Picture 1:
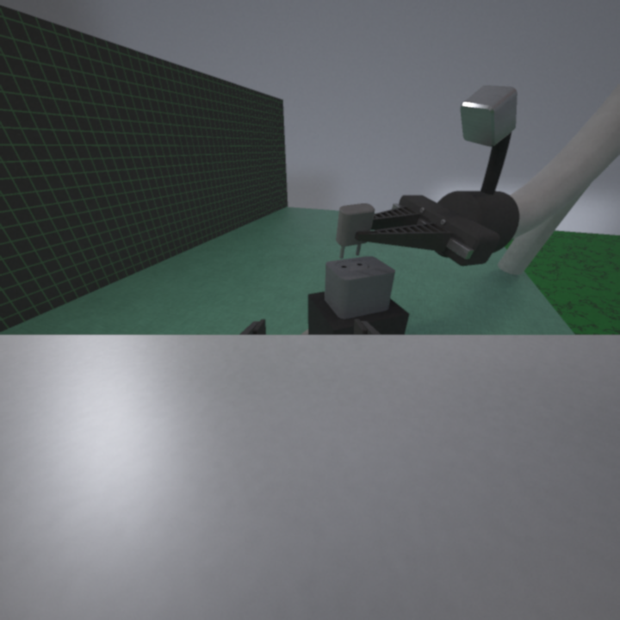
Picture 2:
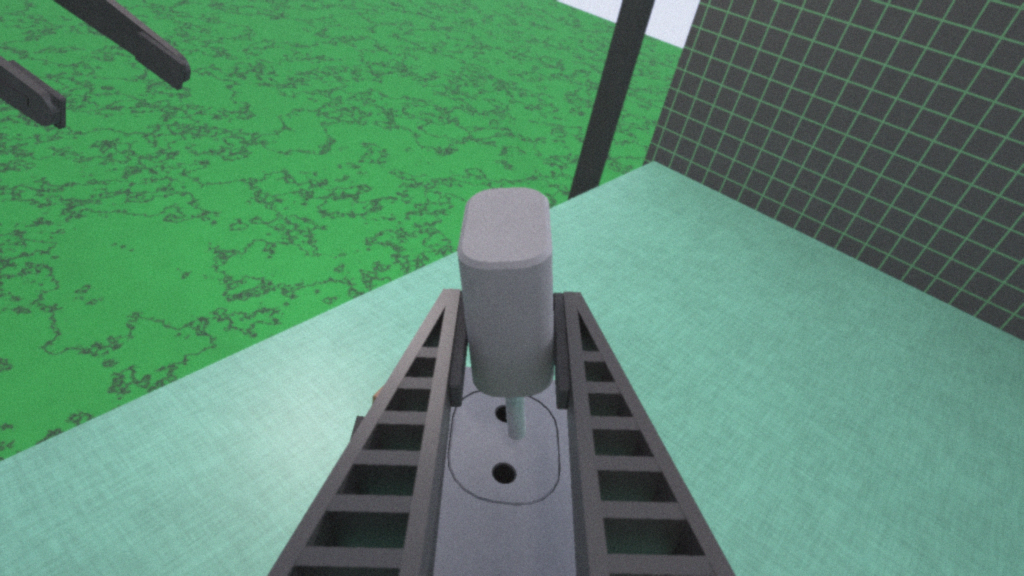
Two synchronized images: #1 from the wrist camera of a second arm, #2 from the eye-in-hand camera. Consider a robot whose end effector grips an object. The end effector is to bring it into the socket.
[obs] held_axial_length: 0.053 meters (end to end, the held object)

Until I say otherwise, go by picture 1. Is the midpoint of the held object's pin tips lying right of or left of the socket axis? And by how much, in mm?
3.5 mm left
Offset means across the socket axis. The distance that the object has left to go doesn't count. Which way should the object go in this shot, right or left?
It should go right.
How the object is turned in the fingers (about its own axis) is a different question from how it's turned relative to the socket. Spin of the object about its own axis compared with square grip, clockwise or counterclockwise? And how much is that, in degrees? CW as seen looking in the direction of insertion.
0.2° clockwise
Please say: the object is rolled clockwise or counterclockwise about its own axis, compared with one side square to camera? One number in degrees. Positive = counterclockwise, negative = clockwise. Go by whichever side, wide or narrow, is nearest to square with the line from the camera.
30.3
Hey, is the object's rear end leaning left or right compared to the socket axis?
Right
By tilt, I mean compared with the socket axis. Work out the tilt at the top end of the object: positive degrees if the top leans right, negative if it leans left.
+4.1°
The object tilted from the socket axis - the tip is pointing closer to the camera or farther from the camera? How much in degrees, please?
13.1° farther
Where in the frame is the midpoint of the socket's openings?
(351, 265)
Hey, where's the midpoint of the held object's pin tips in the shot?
(349, 256)
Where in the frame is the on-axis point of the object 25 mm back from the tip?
(352, 235)
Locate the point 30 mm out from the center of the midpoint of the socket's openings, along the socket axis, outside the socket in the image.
(354, 238)
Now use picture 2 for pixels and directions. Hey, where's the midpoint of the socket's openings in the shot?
(505, 441)
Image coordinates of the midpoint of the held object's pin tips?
(517, 405)
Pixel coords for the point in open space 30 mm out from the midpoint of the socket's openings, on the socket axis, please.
(528, 360)
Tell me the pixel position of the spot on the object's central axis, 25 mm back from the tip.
(512, 328)
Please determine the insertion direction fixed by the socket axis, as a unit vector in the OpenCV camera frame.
[-0.18, 0.78, 0.60]
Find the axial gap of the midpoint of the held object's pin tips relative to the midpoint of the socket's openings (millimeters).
10.7
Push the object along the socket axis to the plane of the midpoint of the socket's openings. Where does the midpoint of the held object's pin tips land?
(509, 432)
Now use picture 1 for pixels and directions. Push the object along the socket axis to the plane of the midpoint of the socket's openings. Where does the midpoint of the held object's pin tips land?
(348, 265)
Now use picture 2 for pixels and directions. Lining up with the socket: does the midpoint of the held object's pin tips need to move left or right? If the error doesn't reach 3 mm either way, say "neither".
neither
